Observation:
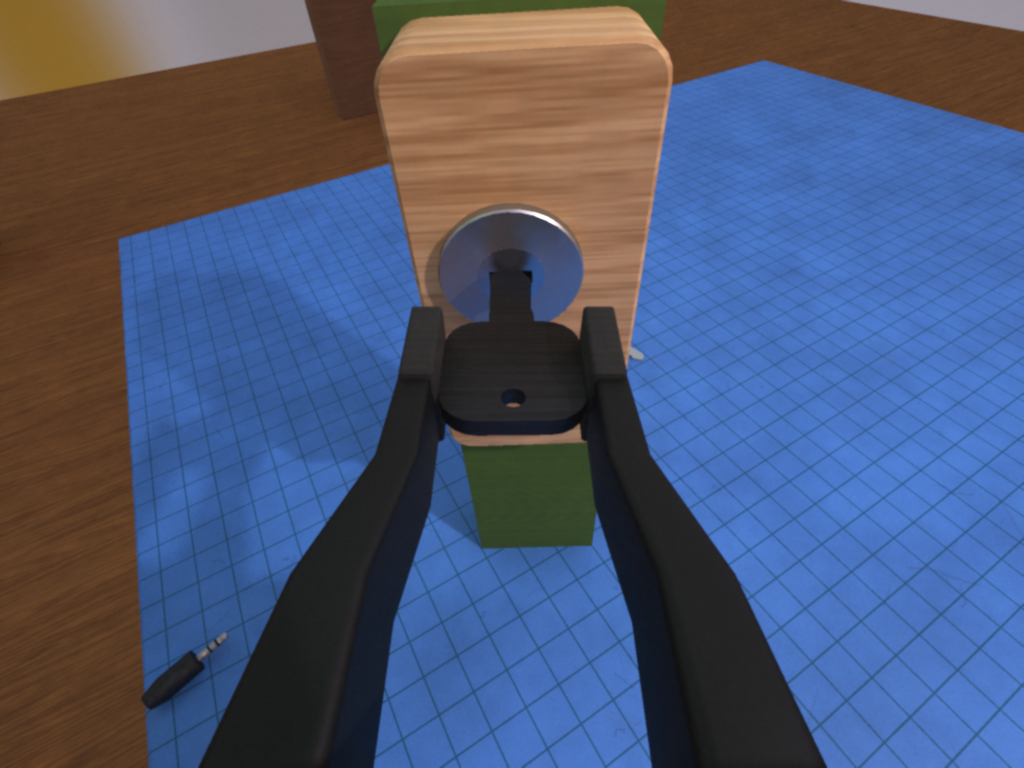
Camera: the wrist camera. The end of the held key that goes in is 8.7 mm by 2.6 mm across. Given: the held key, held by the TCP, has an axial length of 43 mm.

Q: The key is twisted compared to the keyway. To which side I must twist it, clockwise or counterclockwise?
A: Counterclockwise

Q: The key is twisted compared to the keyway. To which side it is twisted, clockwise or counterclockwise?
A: Clockwise

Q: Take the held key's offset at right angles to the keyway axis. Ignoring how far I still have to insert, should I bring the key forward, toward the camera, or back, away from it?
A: I should bring it back.
